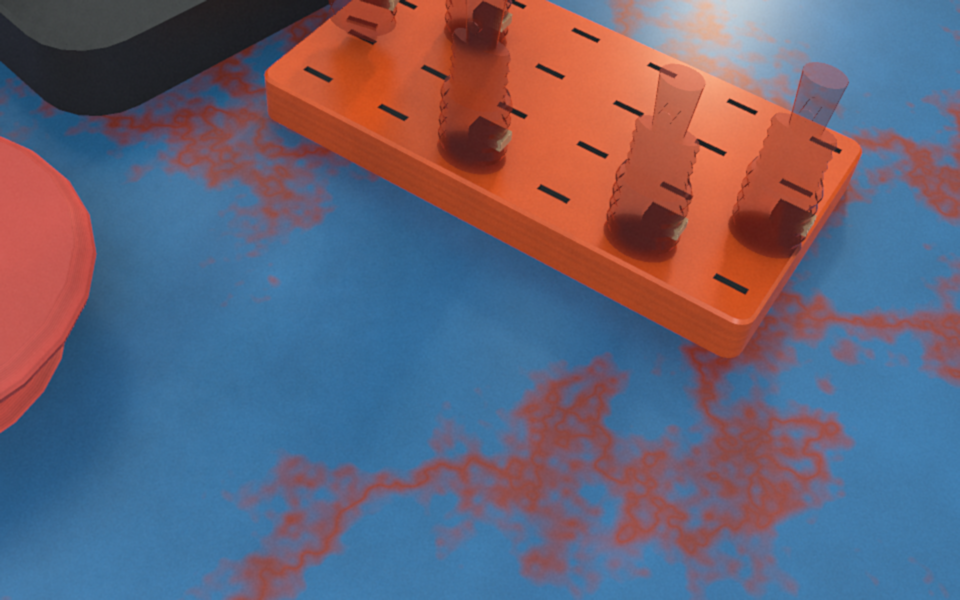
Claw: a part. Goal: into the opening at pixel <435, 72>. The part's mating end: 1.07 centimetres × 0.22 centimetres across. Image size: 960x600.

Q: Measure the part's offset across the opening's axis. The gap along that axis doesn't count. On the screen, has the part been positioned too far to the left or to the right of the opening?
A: It has been positioned too far to the left.
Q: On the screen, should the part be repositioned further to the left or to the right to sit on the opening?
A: It should be repositioned further to the right.
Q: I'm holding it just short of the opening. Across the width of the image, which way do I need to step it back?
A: To the right.
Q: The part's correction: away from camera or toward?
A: Toward the camera.
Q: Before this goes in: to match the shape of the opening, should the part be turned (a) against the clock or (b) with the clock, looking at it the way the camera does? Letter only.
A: b
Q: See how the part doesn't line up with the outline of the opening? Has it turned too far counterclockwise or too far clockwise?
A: counterclockwise
